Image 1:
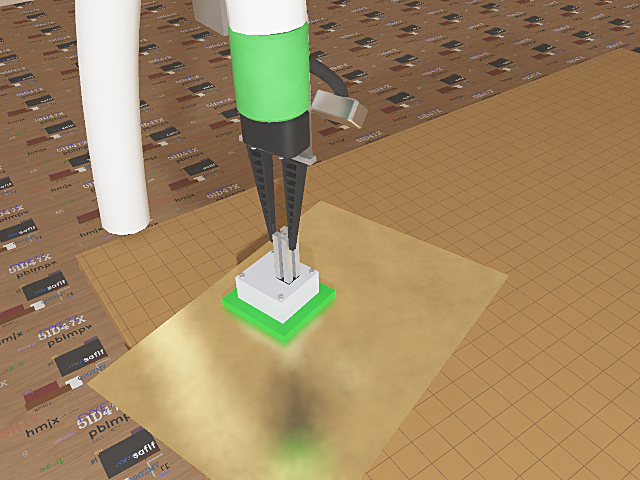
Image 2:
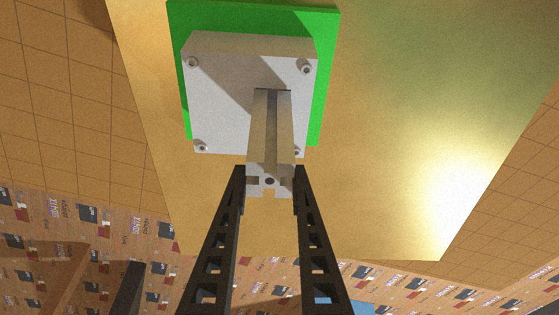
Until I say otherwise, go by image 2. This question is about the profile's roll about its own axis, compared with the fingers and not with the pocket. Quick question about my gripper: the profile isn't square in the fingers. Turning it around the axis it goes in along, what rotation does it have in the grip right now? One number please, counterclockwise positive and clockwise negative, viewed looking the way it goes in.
-3°

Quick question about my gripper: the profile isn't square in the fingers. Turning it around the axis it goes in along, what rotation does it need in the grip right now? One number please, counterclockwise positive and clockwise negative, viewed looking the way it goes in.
3°
